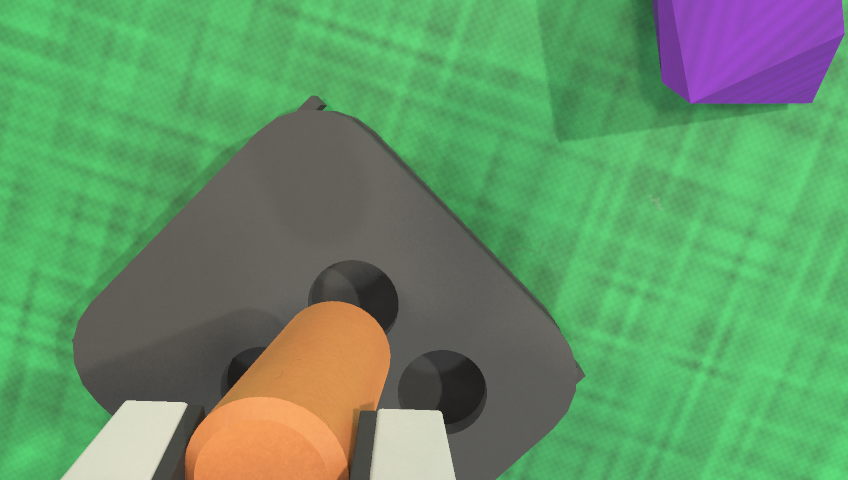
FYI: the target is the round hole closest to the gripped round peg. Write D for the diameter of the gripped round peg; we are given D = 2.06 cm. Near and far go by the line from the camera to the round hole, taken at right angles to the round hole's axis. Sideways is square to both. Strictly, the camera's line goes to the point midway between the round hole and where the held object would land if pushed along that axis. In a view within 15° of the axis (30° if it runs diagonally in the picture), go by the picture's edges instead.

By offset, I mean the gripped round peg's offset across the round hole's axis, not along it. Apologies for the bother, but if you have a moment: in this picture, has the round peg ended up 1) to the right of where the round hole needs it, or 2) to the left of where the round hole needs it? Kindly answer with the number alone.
1
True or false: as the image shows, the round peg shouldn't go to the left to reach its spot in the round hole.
False
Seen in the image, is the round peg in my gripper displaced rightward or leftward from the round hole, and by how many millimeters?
Rightward, 0.8 mm
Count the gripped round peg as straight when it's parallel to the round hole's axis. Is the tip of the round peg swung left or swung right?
It's swung right.
